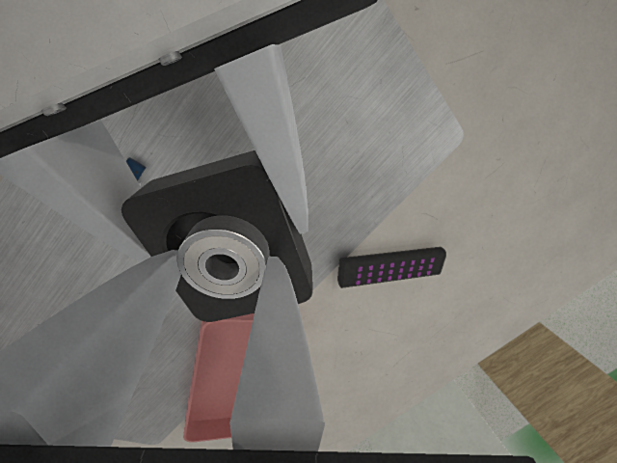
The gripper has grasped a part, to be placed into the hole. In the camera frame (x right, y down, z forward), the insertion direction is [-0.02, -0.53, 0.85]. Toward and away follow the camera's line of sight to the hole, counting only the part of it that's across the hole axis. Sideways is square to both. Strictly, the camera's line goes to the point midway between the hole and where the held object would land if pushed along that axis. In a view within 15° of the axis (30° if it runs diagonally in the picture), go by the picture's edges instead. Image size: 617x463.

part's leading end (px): x=228, y=251
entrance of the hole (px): x=207, y=251
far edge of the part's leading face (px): x=215, y=278
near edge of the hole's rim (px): x=221, y=219
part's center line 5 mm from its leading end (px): x=225, y=260
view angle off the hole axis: 40°
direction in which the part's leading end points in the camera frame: [-0.02, -0.53, 0.85]
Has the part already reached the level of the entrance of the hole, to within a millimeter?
yes
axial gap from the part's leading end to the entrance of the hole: 0.1 mm
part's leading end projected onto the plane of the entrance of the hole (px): x=228, y=251
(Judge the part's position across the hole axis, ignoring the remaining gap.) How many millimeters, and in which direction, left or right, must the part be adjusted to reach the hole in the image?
6.5 mm, left
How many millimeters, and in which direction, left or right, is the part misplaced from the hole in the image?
6.5 mm, right
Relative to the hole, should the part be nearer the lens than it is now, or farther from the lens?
Farther
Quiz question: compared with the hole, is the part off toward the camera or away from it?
Toward it
